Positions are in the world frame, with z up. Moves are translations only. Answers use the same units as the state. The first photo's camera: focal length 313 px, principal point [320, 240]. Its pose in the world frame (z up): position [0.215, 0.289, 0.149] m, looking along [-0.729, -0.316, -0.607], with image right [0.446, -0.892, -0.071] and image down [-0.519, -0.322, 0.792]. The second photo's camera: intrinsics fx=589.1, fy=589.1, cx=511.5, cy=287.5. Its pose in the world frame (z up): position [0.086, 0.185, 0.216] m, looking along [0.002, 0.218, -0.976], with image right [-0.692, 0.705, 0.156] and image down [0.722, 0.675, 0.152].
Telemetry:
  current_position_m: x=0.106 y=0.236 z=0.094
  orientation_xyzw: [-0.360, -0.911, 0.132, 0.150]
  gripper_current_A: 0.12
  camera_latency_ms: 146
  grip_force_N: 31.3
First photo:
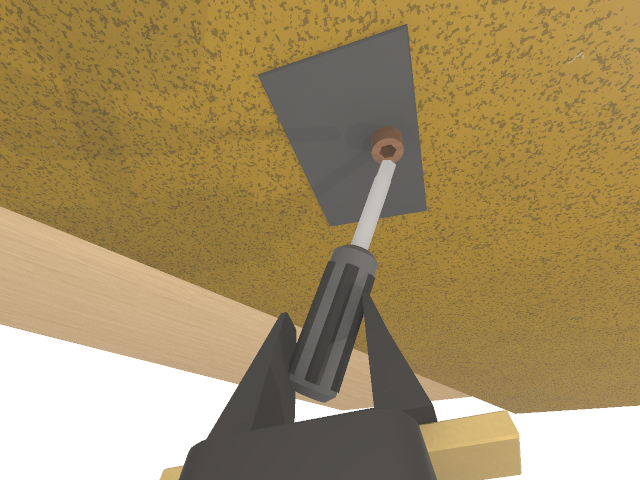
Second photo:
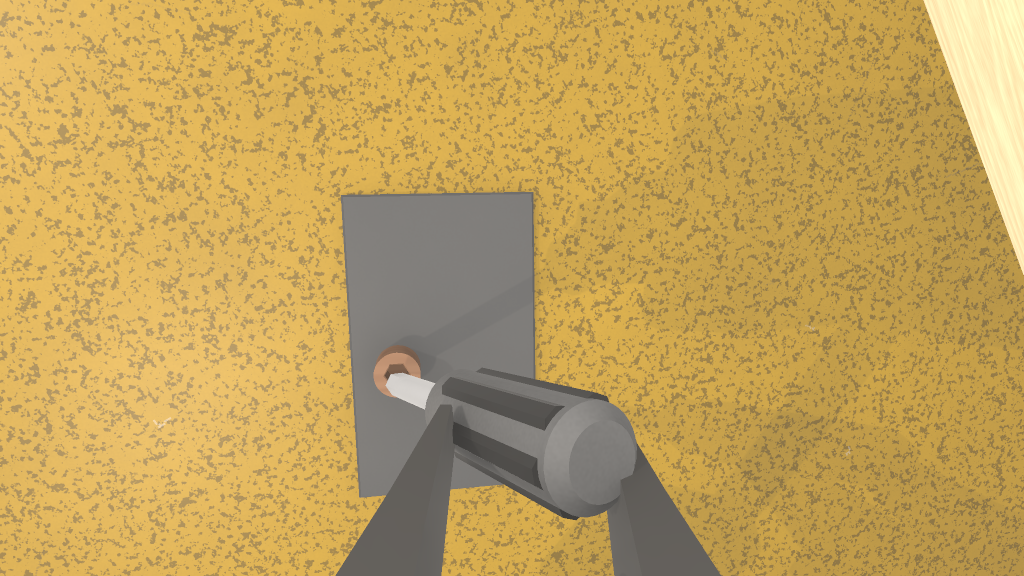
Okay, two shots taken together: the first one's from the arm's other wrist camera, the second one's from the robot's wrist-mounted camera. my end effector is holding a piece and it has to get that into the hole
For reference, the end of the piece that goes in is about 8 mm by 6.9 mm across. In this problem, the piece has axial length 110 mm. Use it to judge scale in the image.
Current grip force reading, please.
31.3 N
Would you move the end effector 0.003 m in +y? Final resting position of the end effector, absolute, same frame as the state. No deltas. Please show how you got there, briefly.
Now at x=0.106 y=0.236 z=0.094
Move by x=0.000 y=0.003 z=0.000
x: 0.106 + 0.000 = 0.106
y: 0.236 + 0.003 = 0.239
z: 0.094 + 0.000 = 0.094
So: x=0.106 y=0.239 z=0.094
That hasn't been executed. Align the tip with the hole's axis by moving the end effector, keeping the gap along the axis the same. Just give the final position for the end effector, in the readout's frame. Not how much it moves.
x=0.106 y=0.236 z=0.094
